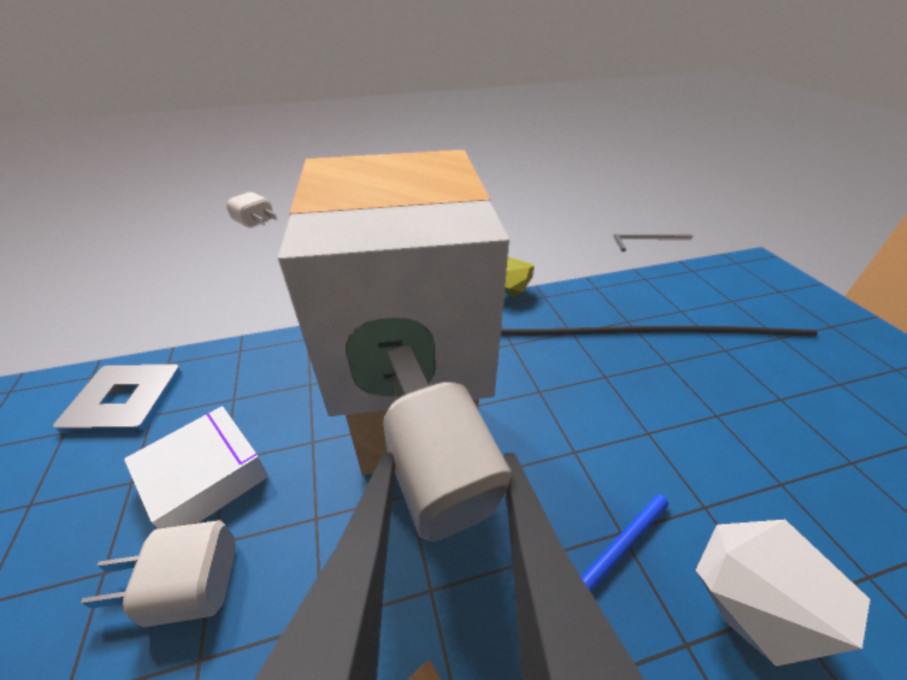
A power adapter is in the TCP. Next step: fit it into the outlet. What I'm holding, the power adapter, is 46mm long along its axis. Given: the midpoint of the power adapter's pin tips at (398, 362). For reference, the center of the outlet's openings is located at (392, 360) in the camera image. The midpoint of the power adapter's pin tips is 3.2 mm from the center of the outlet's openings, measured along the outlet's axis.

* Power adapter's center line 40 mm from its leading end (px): (456, 492)
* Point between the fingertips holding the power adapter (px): (449, 457)
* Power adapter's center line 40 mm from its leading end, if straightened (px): (409, 490)
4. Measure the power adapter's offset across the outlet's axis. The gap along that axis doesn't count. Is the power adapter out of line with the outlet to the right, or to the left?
right
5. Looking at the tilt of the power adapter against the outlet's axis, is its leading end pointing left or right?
Left
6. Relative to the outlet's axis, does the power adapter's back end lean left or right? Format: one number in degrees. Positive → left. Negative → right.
-16
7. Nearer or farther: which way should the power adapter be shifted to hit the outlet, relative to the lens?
Farther
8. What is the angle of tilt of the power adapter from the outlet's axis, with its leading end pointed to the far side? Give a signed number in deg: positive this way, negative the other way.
-11
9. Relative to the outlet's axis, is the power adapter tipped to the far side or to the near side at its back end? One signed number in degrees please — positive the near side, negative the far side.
-11
